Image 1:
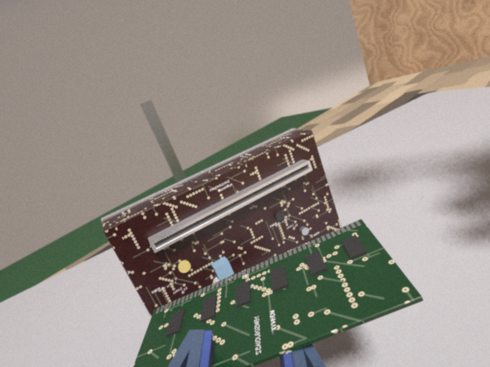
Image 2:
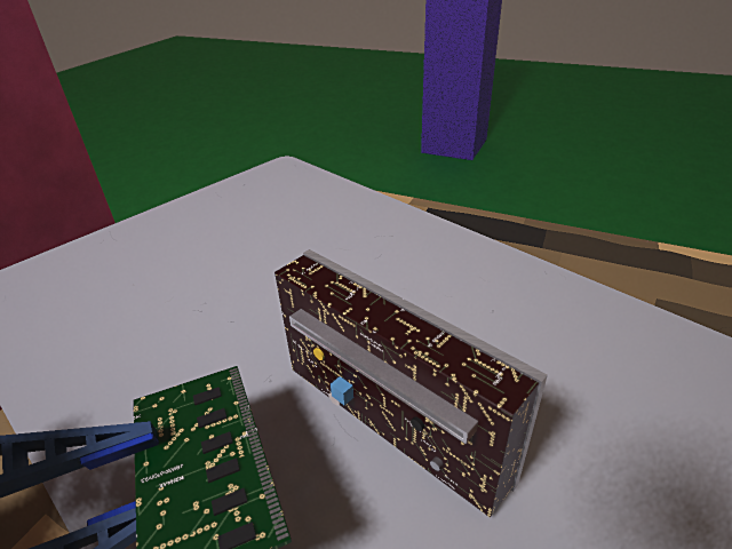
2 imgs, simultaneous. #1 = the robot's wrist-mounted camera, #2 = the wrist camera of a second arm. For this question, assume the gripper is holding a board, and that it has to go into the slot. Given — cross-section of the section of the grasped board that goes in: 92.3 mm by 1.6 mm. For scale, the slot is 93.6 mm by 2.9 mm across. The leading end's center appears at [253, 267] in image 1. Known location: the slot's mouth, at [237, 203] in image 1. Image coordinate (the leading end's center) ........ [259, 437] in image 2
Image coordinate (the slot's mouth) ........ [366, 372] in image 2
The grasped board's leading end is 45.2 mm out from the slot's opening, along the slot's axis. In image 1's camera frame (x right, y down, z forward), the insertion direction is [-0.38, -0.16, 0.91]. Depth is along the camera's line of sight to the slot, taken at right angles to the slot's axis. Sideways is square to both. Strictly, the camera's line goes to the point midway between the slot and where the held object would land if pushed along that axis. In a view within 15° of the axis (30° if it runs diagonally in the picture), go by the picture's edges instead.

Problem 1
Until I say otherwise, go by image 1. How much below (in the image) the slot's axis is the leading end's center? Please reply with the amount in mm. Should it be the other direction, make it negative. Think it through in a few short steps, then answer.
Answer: Leading end at [253, 267], slot at [237, 203]
Gap along the axis ≈ 45.2 mm
Pushed straight in, it lands at [218, 234]
Its miss has a component of 28.7 px toward the bottom of the picture
Scale that way ≈ 1.83 px/mm
Offset = 28.7 / 1.83 = 15.7 mm
Final answer: 15.7
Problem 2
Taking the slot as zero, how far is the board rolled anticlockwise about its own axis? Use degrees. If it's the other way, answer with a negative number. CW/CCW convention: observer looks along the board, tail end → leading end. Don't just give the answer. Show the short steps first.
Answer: Across its leading end, its midline runs from [160, 308] to [356, 222]
Matched to the slot, that would run from [154, 299] to [360, 233]
So it's rolled about 7° anticlockwise
Final answer: 7
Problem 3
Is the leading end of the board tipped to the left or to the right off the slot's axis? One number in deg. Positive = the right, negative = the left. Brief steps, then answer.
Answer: Leading end at [253, 267]
30 mm back along its center line: [256, 320]
If it were straight, that would be at [291, 303]
The difference has a component of 32.2 px to the left
At about 2.88 px/mm, that's 32.2 / 2.88 = 11.2 mm
Its tail end leans asin(11.2 / 30) = 22° that way, so its leading end points to the right
Final answer: 22
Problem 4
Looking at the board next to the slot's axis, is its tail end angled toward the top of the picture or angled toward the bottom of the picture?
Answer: down
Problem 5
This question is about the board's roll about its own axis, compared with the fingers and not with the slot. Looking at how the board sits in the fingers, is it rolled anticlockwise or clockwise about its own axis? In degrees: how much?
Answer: 26° anticlockwise
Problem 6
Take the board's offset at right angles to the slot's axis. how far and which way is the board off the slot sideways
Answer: 10.8 mm left
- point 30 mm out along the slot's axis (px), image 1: [262, 217]
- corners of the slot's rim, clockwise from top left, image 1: [155, 242], [306, 165], [307, 169], [158, 247]
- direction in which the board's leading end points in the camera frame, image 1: [0.00, -0.33, 0.94]
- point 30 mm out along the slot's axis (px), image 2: [313, 418]
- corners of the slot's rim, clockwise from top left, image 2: [293, 321], [460, 432], [459, 437], [294, 325]
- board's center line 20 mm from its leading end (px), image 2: [207, 456]
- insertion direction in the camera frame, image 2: [0.67, -0.46, 0.57]
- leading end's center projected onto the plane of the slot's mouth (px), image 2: [341, 370]
